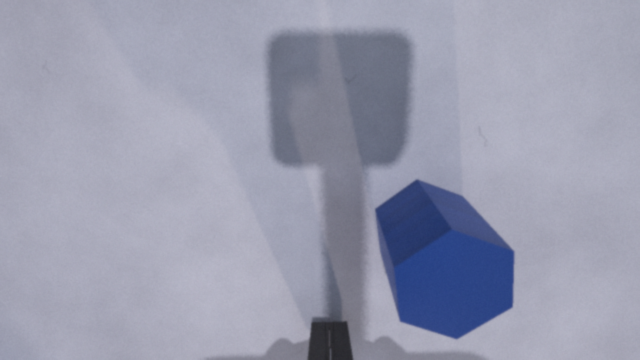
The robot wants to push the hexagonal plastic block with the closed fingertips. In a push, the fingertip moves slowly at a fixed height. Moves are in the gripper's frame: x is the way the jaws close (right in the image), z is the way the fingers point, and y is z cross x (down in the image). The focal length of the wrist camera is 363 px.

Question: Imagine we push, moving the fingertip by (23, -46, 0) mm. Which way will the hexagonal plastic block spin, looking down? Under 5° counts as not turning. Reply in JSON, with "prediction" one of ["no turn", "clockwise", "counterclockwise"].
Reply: {"prediction": "clockwise"}

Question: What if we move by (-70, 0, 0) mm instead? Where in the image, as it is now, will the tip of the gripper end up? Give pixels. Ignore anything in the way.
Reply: (170, 339)

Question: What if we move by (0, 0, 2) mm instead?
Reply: (329, 333)

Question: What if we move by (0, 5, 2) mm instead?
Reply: (329, 341)
